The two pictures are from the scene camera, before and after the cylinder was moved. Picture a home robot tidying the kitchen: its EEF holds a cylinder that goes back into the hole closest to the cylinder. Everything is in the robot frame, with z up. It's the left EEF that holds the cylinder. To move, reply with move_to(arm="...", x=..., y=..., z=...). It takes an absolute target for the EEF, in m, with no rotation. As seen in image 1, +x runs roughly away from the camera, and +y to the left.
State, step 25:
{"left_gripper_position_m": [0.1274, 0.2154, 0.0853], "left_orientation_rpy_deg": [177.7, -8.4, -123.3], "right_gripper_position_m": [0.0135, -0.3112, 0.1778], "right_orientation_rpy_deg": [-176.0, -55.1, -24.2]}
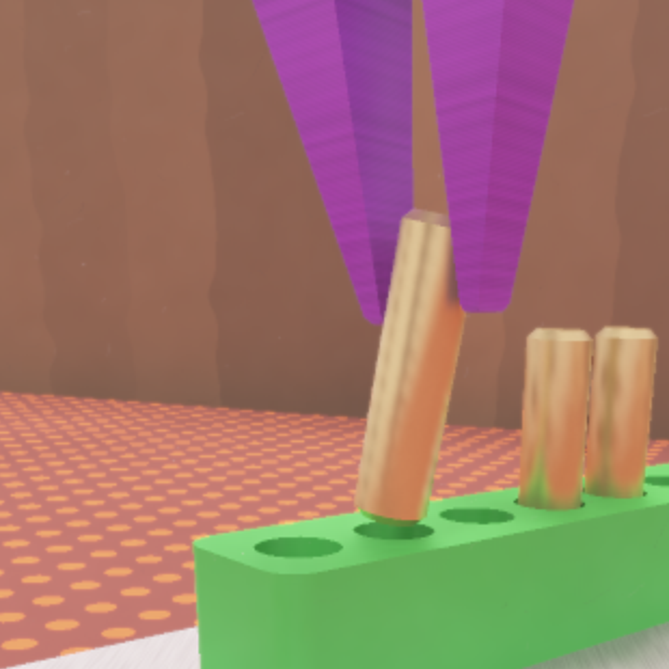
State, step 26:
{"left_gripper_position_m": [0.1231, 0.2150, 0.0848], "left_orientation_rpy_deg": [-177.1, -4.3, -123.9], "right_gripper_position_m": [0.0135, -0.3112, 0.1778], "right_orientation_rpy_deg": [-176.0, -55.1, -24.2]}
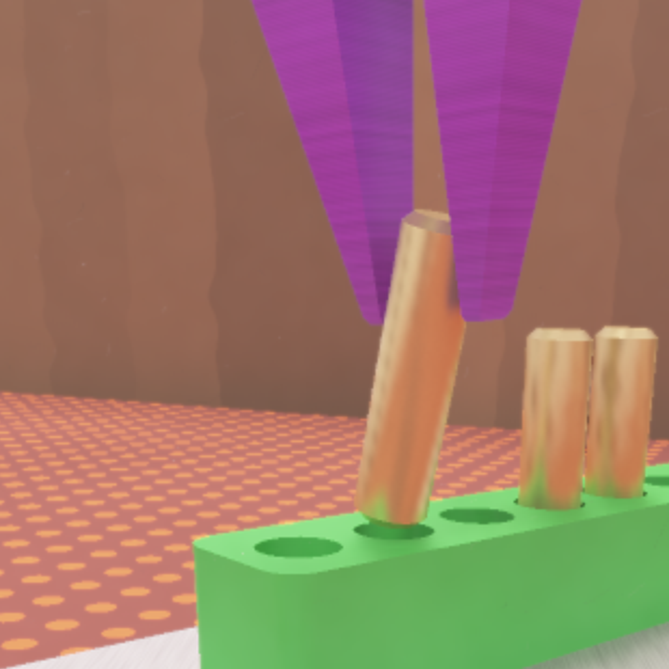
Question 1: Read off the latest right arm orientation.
[-176.0, -55.1, -24.2]
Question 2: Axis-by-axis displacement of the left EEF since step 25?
[-0.0043, -0.0004, -0.0005]
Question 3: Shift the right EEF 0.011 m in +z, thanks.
move_to(arm="right", x=0.0135, y=-0.3112, z=0.1888)
